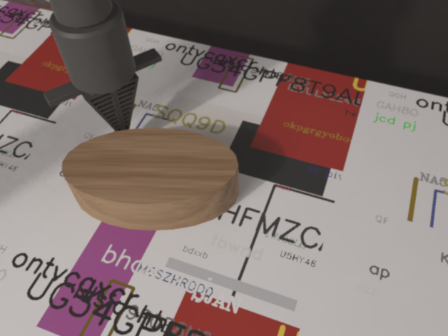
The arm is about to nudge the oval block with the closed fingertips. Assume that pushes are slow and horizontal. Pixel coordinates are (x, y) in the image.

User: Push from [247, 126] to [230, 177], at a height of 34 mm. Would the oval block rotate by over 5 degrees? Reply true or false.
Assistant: true
